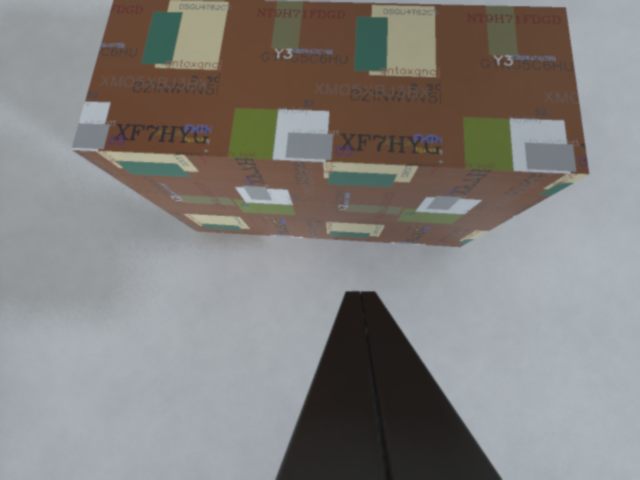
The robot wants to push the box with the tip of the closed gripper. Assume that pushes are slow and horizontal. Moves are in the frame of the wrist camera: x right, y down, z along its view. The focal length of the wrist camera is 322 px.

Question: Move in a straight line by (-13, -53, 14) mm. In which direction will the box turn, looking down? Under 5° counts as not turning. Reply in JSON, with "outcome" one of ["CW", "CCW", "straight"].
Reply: {"outcome": "straight"}

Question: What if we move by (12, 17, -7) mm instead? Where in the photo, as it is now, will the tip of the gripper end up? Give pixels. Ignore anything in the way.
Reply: (398, 352)

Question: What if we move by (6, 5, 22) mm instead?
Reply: (367, 300)
